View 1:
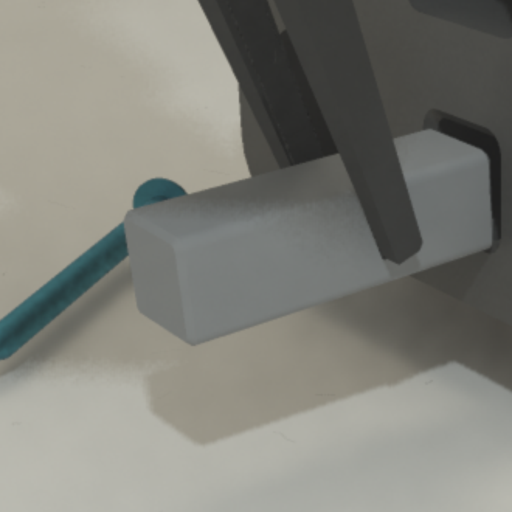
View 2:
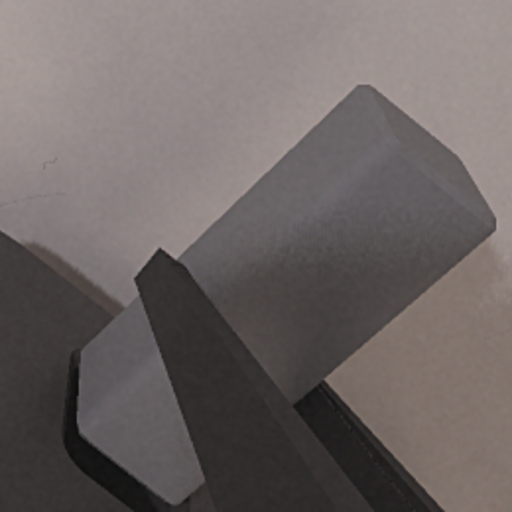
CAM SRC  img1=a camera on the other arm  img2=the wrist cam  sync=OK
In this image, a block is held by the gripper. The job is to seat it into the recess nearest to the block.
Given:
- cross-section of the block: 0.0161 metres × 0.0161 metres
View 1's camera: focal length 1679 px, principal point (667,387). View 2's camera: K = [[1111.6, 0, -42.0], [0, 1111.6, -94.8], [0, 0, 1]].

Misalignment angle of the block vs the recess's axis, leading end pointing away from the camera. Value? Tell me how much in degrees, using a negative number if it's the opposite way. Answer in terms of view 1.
-1

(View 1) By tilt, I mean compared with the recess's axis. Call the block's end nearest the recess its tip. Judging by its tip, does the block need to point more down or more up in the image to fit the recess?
down

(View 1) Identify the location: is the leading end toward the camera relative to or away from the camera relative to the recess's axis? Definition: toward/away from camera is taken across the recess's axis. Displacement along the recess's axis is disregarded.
Toward

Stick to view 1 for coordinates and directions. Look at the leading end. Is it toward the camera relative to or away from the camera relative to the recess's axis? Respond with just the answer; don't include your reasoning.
Toward

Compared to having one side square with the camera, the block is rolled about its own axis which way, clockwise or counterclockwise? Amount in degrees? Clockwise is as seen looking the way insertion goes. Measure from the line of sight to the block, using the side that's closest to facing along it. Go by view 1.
Clockwise, 25 deg

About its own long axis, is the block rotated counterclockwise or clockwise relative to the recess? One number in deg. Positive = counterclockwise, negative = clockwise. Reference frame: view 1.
-1

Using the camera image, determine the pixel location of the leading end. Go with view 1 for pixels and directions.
(463,187)

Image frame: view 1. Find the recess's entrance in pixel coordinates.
(461,181)

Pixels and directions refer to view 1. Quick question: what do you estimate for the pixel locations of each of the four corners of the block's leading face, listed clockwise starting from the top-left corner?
(432,131), (489,155), (493,243), (438,217)

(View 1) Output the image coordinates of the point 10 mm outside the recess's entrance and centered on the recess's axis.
(408,192)

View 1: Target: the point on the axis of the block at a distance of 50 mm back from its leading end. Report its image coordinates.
(170,275)

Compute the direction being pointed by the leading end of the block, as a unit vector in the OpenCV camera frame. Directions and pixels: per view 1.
[0.73, -0.31, 0.60]

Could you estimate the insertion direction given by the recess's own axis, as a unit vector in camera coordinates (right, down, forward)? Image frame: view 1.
[0.73, -0.26, 0.63]

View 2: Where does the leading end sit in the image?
(123,427)

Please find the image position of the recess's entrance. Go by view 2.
(128,439)

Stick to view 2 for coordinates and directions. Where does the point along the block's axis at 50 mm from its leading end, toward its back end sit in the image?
(414,161)

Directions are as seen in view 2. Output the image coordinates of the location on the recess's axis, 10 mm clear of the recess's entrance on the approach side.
(181,394)

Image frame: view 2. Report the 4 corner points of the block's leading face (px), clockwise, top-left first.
(82,356), (165,421), (169,505), (77,433)

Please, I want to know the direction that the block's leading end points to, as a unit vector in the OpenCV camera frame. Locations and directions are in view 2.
[-0.61, 0.74, 0.29]

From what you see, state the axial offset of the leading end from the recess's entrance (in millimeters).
0.6 mm

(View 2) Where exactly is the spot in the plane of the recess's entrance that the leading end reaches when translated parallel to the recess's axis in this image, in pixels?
(120,430)

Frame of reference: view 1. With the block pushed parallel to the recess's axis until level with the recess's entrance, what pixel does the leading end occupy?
(466,186)
